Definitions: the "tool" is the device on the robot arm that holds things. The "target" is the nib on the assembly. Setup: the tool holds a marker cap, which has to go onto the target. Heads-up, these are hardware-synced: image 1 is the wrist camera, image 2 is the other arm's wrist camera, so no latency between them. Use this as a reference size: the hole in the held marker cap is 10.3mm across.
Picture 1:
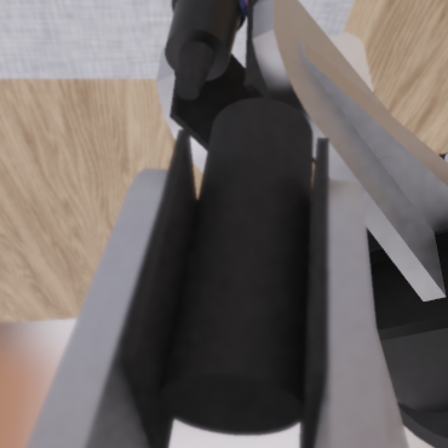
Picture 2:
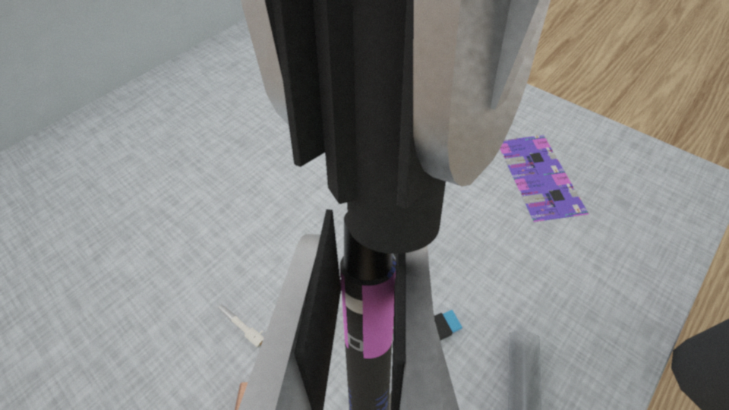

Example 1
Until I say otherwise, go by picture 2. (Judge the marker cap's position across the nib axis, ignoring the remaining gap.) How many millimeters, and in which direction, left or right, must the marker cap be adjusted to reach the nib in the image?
4 mm, left

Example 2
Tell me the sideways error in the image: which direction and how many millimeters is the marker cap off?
Right, 4 mm

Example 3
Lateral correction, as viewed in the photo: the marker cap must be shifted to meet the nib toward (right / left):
Left

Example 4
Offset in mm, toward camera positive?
11 mm

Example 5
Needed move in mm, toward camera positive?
-11 mm

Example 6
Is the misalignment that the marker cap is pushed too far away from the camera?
No
